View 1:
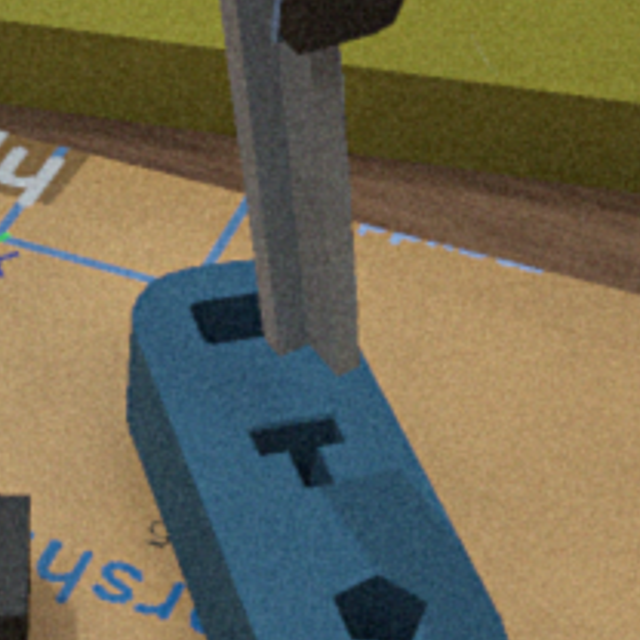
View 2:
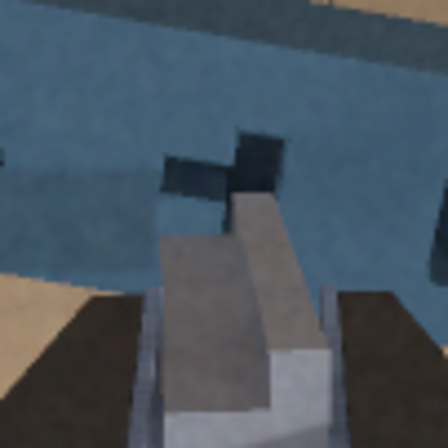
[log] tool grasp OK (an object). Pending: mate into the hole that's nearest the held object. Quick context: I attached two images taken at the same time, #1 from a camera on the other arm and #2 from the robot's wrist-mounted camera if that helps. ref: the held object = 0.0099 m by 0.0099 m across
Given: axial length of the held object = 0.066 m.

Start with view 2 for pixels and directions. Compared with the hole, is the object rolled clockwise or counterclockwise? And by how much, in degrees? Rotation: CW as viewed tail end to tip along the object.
Counterclockwise, 11°

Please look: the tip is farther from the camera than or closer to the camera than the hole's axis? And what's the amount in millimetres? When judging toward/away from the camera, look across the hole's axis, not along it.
0 mm

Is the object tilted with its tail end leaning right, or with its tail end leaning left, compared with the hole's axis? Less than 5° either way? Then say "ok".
ok

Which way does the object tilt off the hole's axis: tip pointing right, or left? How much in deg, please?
Left, 2°

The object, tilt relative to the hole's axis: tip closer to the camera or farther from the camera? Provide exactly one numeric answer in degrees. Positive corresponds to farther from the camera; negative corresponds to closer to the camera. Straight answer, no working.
12
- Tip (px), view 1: [326, 345]
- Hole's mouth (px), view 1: [306, 452]
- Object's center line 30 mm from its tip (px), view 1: [305, 119]
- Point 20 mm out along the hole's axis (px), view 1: [330, 321]
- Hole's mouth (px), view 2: [218, 185]
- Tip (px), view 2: [217, 250]
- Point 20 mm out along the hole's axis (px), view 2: [214, 265]
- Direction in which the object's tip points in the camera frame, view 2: [-0.05, -0.18, 0.98]
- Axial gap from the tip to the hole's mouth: 16 mm
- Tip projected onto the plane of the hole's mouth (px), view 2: [220, 186]
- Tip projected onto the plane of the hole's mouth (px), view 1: [306, 451]

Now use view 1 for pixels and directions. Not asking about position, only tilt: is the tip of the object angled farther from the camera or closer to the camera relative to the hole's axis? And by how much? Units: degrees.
Farther, 5°

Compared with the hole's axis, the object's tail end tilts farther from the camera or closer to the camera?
Closer
